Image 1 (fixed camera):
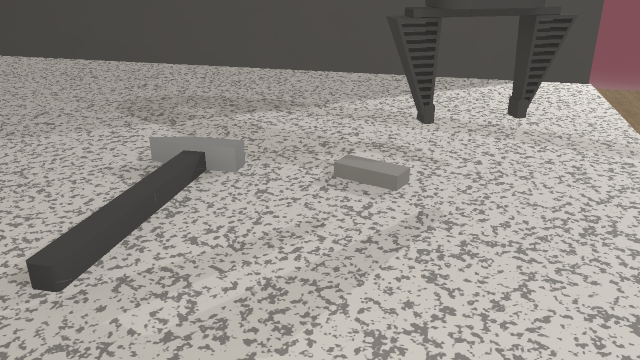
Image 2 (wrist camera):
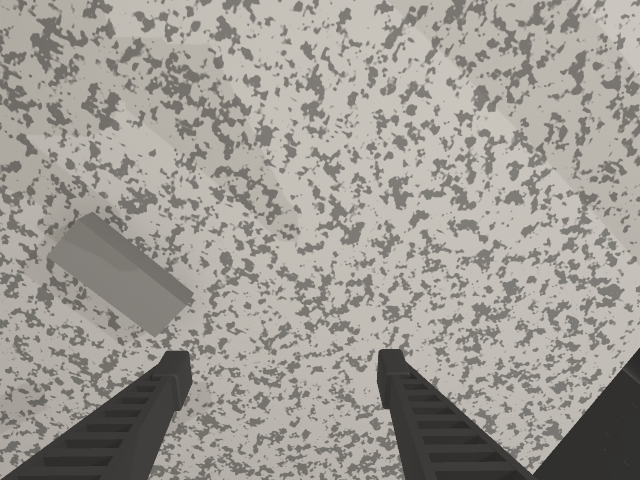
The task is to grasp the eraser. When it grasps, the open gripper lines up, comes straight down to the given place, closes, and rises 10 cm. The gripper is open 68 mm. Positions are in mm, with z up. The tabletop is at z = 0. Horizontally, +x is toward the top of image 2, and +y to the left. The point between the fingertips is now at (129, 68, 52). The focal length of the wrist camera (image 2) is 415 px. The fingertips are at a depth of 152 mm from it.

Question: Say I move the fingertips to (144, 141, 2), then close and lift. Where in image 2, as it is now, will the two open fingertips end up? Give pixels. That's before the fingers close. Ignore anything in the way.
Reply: (61, 276) and (208, 276)

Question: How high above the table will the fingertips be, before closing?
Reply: 2 mm

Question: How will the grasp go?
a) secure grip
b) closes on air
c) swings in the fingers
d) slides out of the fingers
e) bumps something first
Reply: a
